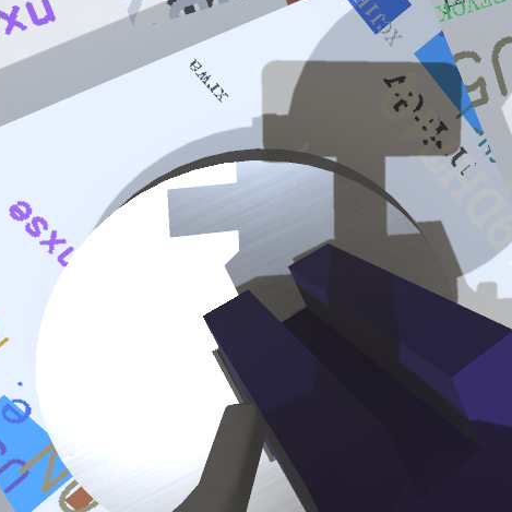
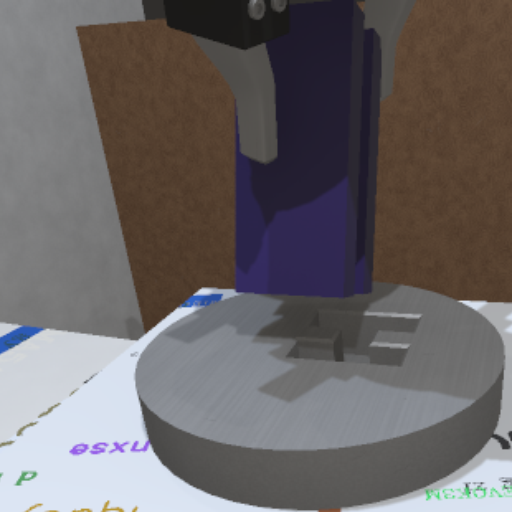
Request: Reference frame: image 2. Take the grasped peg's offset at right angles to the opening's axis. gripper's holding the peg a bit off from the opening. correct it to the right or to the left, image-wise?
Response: to the right
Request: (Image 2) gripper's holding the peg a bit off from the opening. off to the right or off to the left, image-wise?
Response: to the left
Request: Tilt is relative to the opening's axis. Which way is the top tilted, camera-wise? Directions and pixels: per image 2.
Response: Away from the camera.
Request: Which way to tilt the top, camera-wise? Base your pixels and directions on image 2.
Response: Toward the camera.
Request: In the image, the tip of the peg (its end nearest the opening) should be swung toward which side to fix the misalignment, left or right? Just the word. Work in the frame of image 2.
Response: right
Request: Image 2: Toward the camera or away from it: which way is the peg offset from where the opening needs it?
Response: Away
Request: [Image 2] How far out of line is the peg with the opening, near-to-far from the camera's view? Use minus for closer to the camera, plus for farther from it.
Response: +10.9 mm
